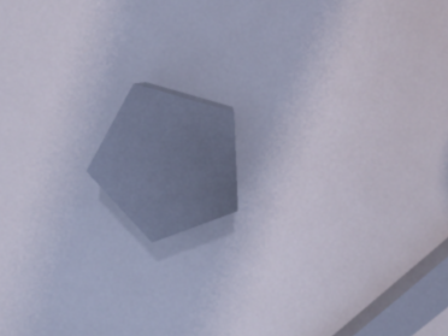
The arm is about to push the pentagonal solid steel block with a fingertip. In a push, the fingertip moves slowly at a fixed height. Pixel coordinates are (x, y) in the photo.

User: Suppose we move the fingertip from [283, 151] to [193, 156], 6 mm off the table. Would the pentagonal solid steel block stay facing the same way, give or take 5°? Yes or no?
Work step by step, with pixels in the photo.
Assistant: In the photo, it goes mostly left.
The center of mass is at [172, 160].
The push's line passes through the center of mass.
Pushing left, through the center of mass, slides it with almost no turn.
Answer: Yes
